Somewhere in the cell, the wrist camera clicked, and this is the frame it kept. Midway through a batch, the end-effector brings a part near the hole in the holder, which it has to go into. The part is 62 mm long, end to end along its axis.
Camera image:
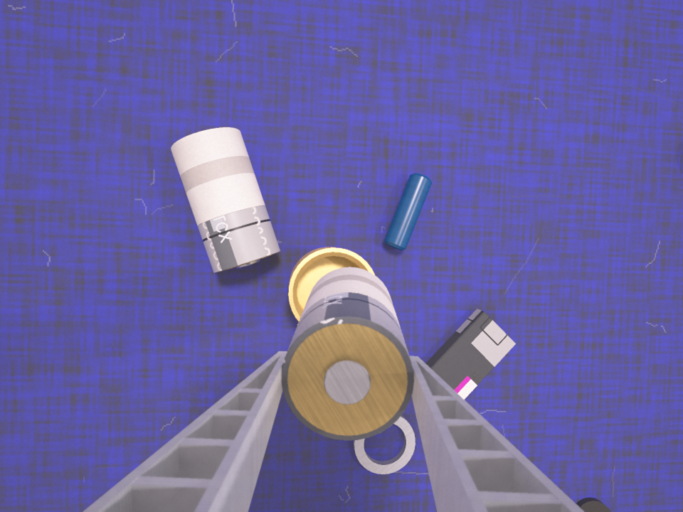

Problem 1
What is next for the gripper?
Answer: Tilt the part's rear end 8 degrees right and 8 degrees toward the top of the picture, pivoting on its leading end. Shift the part 3.0 mm left and 2.3 mm toward the top of the picture. Then guide it straight in.

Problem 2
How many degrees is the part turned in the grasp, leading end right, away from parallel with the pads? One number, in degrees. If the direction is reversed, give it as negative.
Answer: 0

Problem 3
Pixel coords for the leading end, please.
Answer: (349,308)

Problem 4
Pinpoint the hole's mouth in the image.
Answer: (333,292)

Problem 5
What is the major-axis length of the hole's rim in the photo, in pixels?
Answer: 74 px

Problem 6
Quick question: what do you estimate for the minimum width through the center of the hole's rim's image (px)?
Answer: 72 px

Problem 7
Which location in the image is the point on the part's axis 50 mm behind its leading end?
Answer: (347,362)

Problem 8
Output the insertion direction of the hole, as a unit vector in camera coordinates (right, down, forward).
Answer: [-0.12, -0.03, 0.99]

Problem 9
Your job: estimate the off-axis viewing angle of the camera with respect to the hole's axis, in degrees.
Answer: 9 degrees

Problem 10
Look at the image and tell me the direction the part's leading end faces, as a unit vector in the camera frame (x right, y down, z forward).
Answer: [0.03, -0.17, 0.98]

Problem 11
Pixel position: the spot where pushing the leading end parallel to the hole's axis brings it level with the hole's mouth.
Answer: (340,297)

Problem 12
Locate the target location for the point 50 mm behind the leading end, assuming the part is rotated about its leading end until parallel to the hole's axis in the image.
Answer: (374,337)
